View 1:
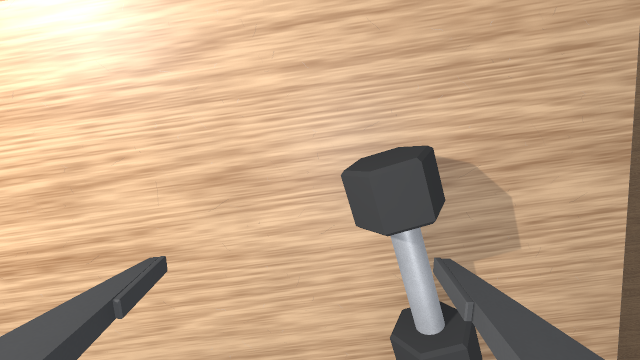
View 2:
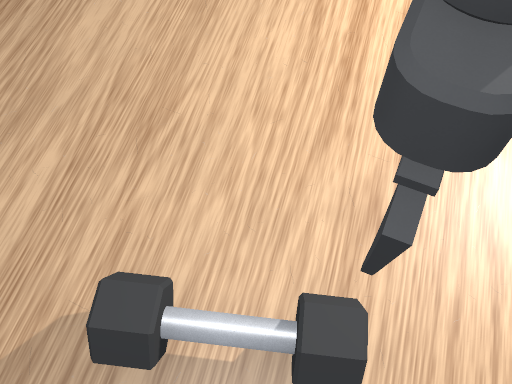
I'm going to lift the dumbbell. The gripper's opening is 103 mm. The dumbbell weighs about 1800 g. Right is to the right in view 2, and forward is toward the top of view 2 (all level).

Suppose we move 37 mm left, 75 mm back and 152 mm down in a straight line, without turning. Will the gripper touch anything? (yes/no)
yes
